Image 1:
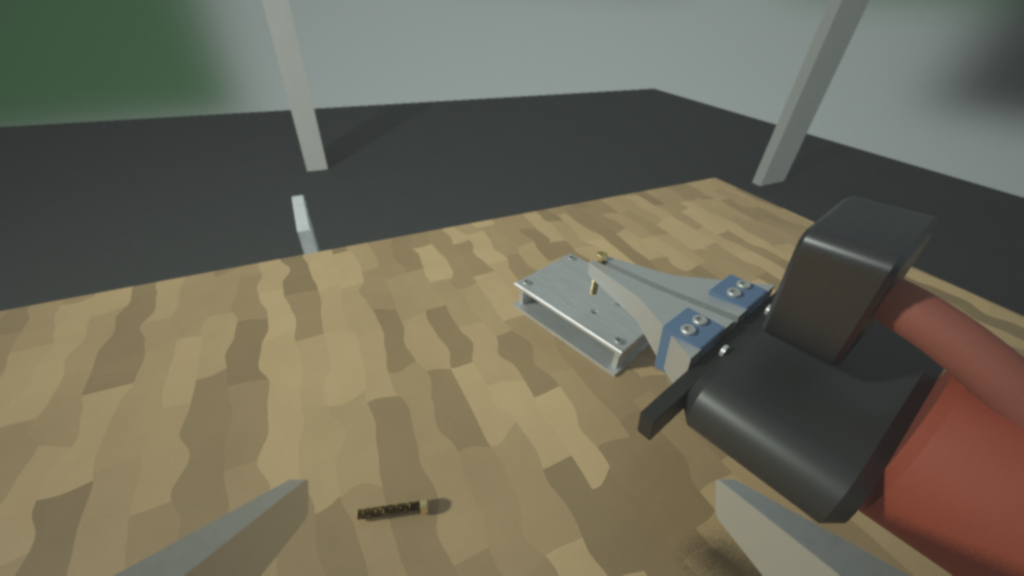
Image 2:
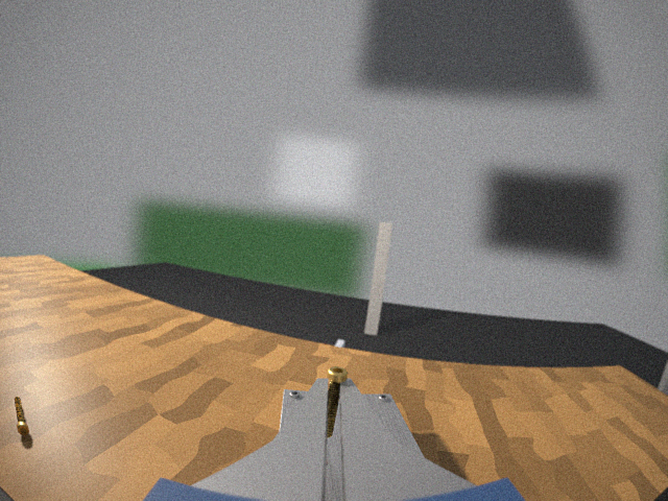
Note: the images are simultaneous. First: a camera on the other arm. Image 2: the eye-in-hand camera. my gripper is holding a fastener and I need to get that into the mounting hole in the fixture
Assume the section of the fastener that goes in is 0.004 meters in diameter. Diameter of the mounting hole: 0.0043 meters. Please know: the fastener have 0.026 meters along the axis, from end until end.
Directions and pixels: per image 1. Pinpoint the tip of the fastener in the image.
(593, 293)
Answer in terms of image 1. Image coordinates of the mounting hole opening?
(594, 311)
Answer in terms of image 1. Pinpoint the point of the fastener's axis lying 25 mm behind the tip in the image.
(601, 255)
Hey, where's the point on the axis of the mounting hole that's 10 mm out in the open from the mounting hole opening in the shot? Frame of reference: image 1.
(597, 297)
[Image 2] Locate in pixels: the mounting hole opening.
(322, 461)
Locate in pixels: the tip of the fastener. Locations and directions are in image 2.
(326, 434)
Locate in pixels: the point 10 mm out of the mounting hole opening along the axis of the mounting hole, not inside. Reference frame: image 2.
(326, 442)
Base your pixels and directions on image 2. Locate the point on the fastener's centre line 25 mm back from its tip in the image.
(337, 374)
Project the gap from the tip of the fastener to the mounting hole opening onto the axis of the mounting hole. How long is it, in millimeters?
10.6 mm
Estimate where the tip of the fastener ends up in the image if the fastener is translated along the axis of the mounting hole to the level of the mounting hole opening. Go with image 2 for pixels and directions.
(323, 455)
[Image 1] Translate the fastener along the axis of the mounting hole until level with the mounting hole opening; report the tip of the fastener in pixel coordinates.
(590, 307)
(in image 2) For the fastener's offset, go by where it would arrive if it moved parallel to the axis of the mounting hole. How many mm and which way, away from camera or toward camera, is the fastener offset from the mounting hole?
3.7 mm away from the camera.
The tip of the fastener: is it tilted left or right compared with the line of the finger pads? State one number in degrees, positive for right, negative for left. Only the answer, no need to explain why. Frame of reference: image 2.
-8
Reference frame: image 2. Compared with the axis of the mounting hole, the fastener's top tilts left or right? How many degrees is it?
Right, 1 degree
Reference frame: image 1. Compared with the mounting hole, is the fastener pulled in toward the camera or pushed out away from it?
Pushed out
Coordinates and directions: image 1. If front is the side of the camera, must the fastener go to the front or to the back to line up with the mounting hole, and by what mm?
To the front, 2.2 mm.
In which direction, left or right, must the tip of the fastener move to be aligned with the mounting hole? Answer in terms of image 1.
Right
